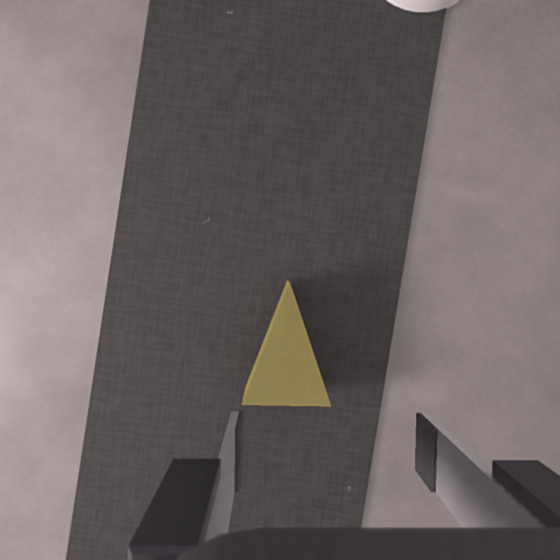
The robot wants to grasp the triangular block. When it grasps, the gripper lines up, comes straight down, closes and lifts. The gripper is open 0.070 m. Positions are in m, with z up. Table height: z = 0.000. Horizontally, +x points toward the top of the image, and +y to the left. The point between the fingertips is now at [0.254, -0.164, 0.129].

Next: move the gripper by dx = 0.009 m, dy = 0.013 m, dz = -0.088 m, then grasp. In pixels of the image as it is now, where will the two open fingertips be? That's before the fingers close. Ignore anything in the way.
[231, 366] and [344, 367]

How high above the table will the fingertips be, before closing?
0.041 m

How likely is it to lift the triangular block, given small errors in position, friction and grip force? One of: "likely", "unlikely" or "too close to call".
unlikely
